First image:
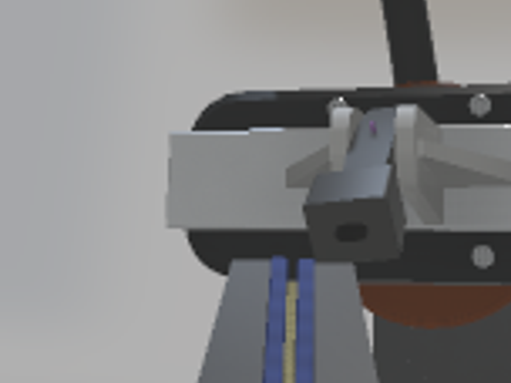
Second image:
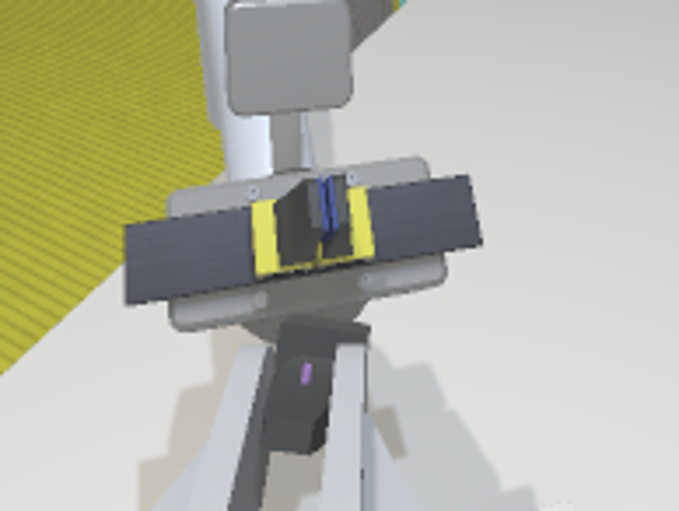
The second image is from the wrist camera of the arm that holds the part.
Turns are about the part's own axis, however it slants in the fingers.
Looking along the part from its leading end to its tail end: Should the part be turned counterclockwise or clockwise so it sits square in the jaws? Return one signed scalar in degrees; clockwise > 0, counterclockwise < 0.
7
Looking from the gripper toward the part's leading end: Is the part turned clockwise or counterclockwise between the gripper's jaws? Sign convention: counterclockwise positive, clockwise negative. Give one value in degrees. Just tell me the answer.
-7
